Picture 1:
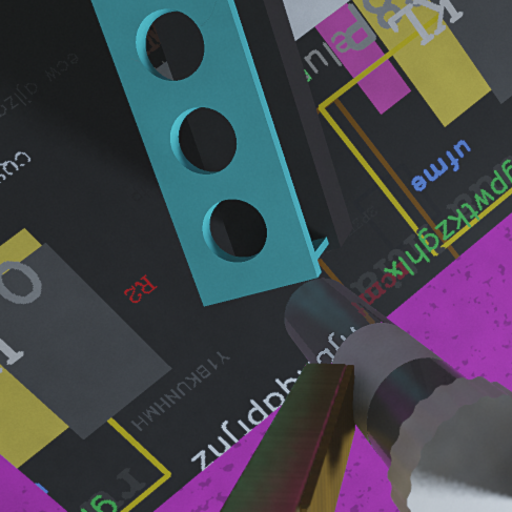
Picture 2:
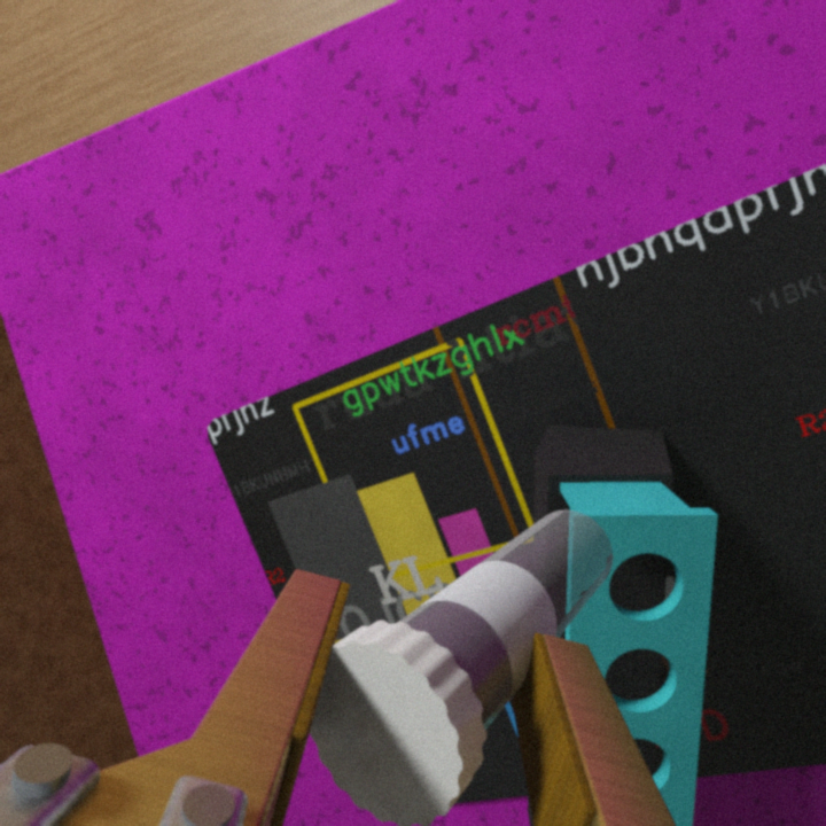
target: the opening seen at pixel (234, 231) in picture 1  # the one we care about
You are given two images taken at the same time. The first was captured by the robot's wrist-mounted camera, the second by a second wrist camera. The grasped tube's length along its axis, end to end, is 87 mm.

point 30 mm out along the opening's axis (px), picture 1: (196, 257)
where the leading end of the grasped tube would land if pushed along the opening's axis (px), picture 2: (551, 509)
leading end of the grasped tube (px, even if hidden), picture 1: (319, 312)
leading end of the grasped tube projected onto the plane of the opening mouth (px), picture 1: (337, 278)
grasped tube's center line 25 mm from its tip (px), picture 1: (347, 341)
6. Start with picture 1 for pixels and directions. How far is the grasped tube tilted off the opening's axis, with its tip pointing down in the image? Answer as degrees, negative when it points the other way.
4
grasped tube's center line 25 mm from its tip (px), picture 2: (537, 582)
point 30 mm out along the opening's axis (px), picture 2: (683, 641)
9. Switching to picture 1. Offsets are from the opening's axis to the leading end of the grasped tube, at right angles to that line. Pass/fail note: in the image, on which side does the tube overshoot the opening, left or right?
Right
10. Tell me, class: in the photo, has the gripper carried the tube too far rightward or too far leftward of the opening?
It has carried it too far rightward.
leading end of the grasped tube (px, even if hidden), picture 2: (572, 549)
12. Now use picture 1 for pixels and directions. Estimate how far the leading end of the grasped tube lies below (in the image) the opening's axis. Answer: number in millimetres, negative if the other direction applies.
17
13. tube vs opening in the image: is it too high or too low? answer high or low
low
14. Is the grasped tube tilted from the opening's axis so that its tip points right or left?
left
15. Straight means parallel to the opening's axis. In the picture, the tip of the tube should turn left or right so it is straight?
right
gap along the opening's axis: 30 mm
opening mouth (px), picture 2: (645, 587)
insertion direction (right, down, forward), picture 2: [0.04, -0.20, 0.98]
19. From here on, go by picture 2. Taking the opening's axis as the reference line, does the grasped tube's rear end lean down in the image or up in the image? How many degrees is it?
3° up
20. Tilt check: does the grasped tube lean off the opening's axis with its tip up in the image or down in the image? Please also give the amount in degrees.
3° down
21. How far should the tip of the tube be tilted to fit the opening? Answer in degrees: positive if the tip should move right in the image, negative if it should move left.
-29°
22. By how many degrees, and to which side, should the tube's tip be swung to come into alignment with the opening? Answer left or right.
29 degrees, left
